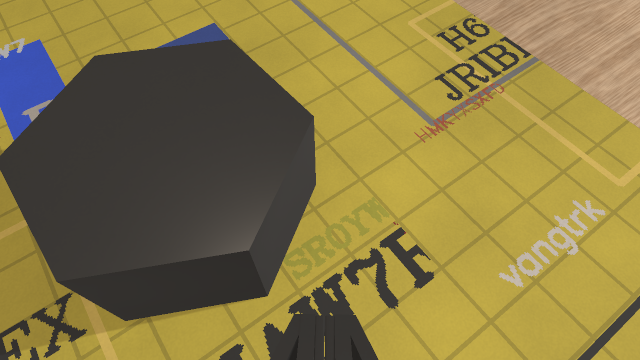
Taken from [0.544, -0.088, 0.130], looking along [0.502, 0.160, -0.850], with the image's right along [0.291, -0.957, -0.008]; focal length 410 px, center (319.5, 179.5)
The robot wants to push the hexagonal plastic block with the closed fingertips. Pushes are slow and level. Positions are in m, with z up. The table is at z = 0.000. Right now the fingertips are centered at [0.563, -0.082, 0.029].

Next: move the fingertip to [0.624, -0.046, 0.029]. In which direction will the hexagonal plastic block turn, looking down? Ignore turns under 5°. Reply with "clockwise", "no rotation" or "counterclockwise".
counterclockwise

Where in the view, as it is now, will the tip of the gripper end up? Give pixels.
[272, 109]
